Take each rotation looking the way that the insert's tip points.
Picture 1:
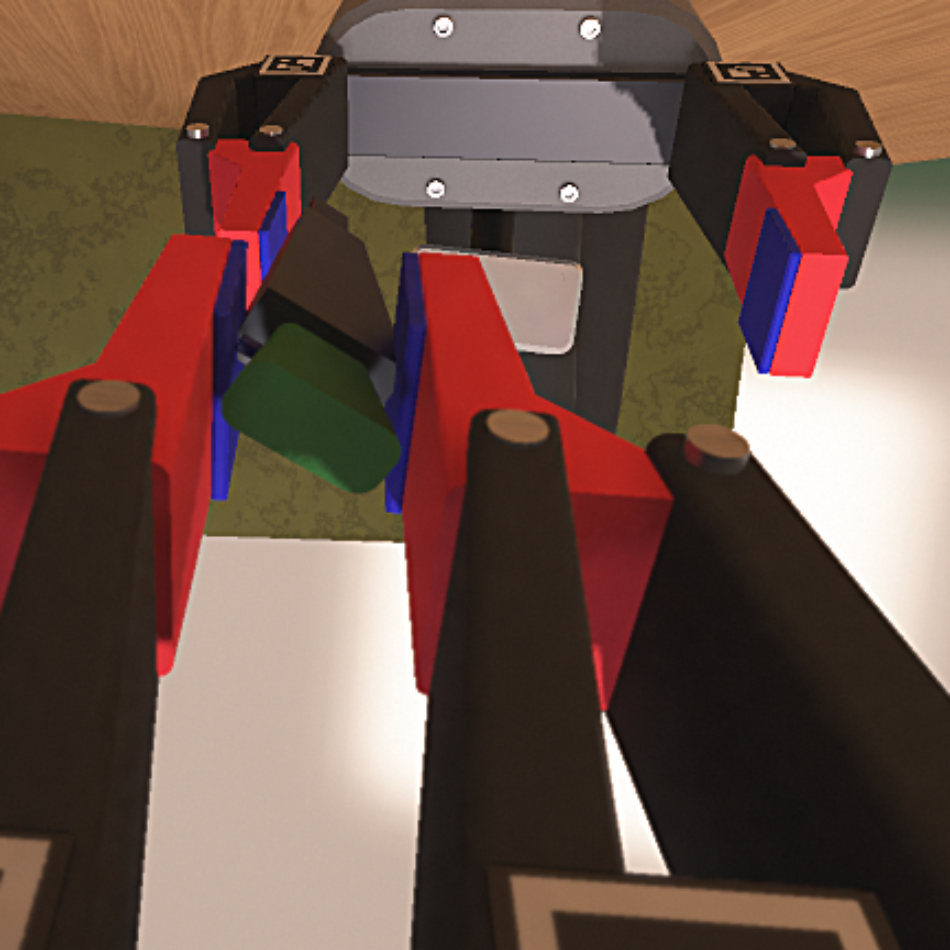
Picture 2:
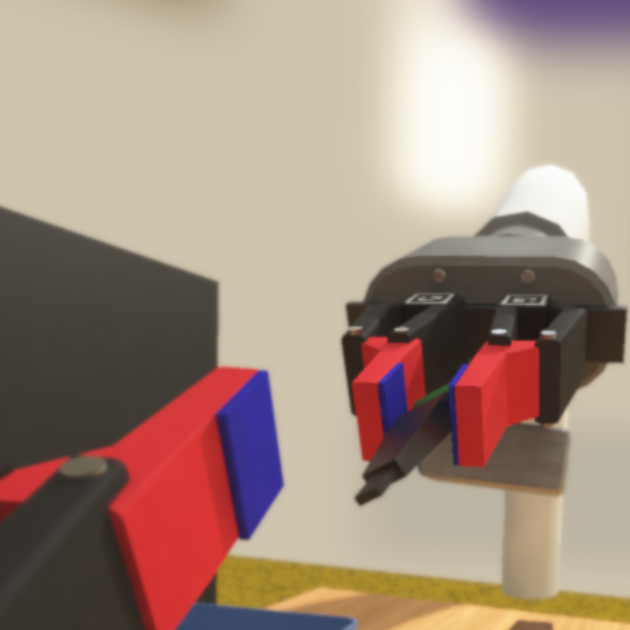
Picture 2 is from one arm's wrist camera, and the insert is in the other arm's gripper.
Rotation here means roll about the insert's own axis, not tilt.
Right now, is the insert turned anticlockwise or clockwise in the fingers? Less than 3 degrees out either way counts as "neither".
clockwise
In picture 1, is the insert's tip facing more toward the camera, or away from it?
away
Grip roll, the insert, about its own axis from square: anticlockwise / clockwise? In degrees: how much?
clockwise, 29 degrees
